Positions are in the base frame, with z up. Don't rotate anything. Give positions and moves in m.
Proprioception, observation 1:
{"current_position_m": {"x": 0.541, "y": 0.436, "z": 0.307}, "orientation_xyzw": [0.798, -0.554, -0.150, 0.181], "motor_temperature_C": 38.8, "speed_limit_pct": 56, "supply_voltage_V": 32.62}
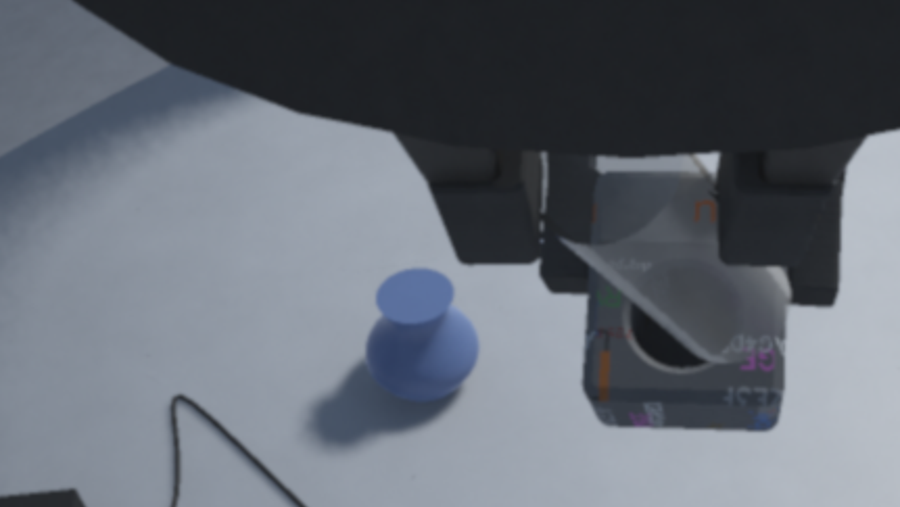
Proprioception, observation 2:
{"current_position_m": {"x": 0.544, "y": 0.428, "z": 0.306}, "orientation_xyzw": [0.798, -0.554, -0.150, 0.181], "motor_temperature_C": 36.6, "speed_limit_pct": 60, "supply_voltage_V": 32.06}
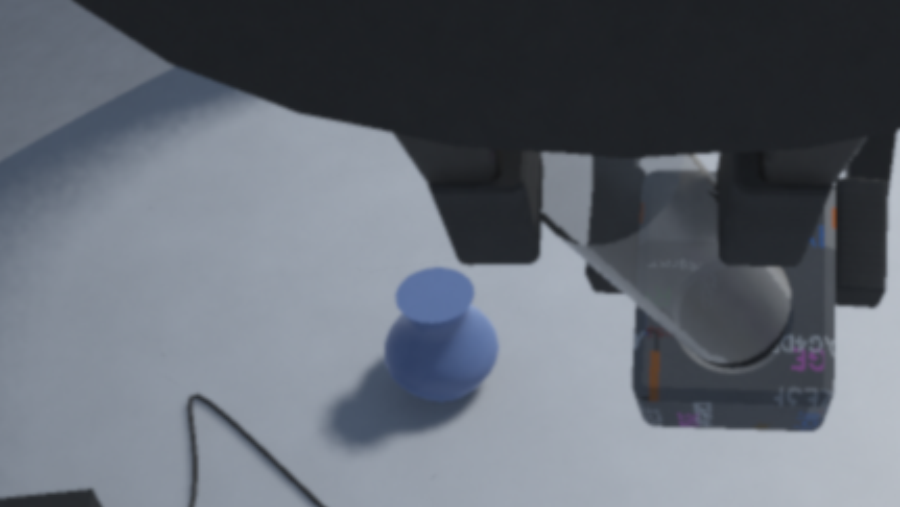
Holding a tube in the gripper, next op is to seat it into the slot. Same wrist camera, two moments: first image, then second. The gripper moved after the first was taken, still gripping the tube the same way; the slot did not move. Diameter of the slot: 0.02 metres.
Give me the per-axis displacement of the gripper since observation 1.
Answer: {"x": 0.003, "y": -0.008, "z": -0.001}
